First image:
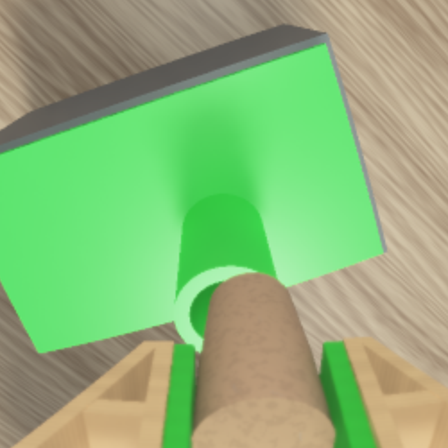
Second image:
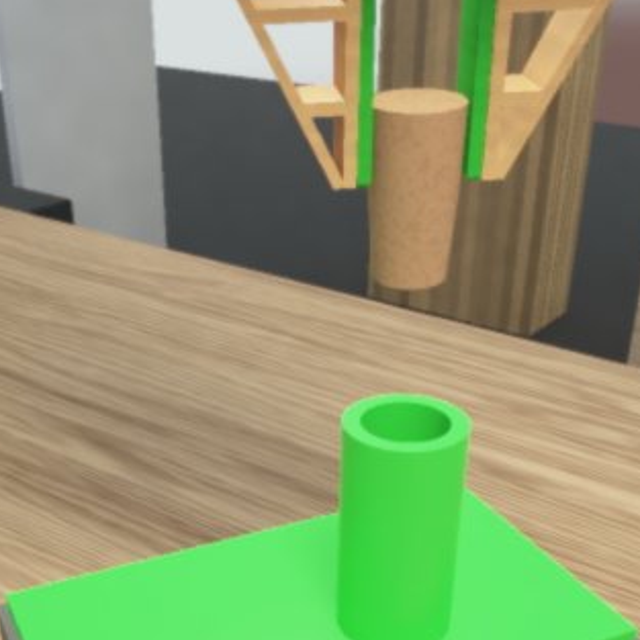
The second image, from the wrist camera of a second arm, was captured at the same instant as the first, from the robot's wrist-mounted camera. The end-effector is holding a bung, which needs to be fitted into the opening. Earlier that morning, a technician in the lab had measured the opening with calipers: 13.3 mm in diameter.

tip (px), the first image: [250, 307]
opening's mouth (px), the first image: [229, 314]
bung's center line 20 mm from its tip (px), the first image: [260, 416]
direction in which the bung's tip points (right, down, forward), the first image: [0.00, -0.23, 0.97]
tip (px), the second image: [408, 275]
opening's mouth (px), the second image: [405, 421]
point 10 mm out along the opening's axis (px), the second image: [410, 357]
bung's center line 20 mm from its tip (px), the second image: [415, 133]
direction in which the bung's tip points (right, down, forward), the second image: [0.03, 0.83, 0.56]
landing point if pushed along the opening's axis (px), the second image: [401, 386]
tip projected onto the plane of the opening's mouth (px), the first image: [242, 249]
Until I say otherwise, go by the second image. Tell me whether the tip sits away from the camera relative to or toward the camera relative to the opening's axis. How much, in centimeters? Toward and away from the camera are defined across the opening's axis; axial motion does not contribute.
away, 1.21 cm
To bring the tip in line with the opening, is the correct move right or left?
right
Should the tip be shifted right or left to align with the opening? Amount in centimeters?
right, 0.09 cm
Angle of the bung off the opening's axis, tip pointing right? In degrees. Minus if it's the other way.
+1
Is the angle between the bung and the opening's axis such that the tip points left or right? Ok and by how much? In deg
right, 1 degree
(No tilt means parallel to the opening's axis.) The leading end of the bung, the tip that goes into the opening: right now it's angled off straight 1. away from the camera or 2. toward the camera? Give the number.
1
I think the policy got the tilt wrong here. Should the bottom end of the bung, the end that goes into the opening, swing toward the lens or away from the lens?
toward
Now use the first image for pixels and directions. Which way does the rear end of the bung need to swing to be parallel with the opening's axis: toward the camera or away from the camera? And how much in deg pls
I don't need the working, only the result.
toward, 3 degrees
